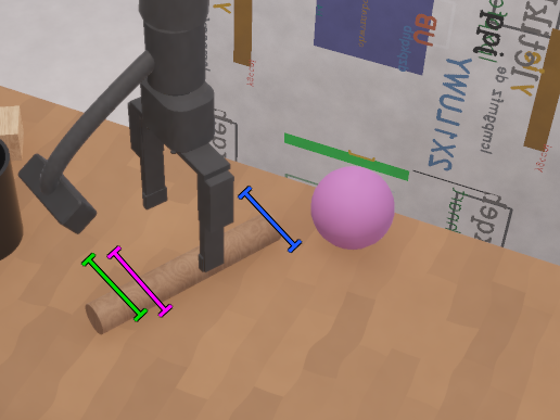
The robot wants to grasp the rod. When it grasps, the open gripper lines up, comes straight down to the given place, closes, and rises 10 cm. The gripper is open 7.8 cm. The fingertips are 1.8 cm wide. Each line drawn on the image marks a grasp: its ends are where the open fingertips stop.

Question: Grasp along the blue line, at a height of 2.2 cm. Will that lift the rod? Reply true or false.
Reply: false
